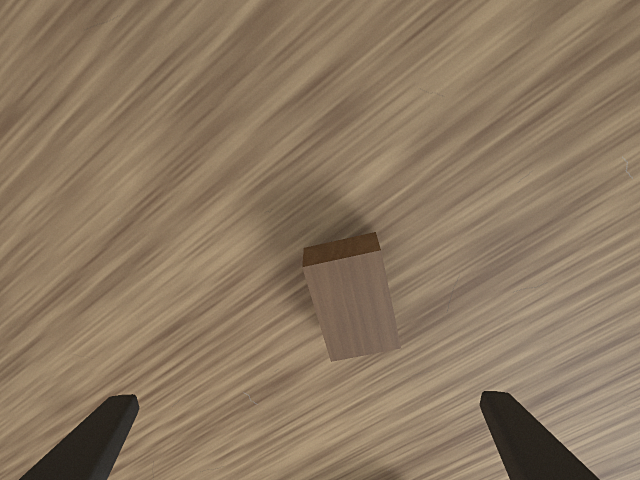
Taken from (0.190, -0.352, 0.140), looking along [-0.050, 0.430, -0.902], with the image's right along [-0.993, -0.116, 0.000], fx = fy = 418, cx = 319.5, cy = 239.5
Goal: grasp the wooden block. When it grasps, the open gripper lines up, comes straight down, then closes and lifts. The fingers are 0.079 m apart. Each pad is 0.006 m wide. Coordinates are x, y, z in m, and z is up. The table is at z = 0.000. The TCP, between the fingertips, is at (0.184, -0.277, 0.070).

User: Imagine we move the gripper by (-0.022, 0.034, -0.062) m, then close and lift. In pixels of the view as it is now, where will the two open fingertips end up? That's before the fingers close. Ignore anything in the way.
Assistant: (260, 349) and (457, 347)

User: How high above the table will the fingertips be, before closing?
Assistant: 0.008 m

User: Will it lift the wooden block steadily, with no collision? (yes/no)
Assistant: no
